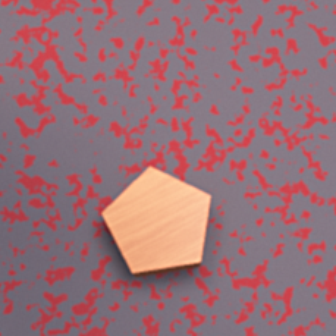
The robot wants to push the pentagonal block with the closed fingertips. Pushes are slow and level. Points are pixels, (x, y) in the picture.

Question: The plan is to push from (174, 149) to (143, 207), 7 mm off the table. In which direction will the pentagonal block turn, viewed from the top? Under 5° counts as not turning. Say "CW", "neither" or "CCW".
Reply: CCW
